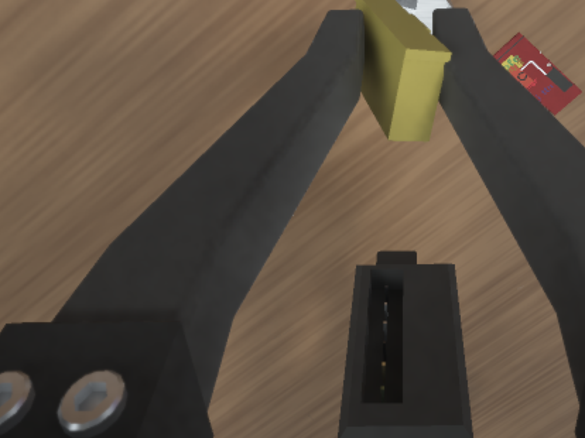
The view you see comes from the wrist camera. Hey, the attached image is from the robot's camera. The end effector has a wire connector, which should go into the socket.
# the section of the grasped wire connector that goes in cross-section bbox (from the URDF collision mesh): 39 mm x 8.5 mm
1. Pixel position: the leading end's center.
(382, 99)

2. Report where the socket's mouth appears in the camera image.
(384, 327)

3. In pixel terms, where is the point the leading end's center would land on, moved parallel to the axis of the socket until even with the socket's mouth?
(389, 307)

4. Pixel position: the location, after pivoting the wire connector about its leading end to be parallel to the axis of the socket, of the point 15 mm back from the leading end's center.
(379, 37)

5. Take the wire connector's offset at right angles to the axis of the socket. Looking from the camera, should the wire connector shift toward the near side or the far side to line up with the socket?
Near side

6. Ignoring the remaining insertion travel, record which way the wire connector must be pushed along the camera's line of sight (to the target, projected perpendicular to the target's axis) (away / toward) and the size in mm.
Toward, 6.4 mm

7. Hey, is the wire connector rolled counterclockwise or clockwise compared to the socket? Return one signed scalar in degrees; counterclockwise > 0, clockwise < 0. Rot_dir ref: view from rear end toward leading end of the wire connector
17

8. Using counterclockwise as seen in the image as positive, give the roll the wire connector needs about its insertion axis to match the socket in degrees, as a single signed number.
-17

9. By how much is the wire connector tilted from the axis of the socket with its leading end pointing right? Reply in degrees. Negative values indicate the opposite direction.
-12

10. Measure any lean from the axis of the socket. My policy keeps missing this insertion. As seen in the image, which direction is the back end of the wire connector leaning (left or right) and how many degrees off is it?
Right, 12 degrees

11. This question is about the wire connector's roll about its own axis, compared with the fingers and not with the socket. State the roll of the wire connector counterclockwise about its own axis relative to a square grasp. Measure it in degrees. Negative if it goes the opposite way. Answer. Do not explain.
18

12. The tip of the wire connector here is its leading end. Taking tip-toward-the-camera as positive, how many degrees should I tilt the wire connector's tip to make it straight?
-5 degrees

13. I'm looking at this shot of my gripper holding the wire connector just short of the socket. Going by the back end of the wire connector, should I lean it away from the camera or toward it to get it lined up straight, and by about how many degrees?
Toward the camera, 5°
